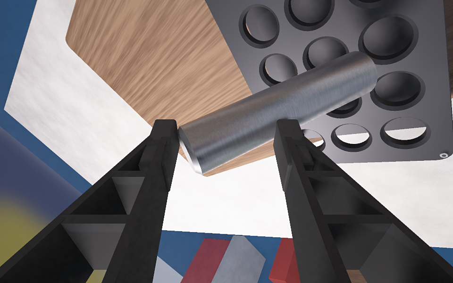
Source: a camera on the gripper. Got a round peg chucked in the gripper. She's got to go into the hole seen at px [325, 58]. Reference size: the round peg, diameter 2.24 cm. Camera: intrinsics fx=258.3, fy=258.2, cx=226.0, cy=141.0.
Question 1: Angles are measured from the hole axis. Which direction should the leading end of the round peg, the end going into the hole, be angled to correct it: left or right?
left

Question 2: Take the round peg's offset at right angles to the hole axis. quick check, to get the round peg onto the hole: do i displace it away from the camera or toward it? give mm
away from the camera, 7.5 mm

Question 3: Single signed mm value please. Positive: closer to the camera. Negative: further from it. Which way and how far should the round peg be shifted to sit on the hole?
-7.5

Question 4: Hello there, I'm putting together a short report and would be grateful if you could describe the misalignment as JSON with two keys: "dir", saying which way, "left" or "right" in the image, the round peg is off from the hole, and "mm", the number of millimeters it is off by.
{"dir": "right", "mm": 19.9}

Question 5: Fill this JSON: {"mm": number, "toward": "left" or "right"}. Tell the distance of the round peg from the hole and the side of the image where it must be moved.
{"mm": 19.9, "toward": "left"}

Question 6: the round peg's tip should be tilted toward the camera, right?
no
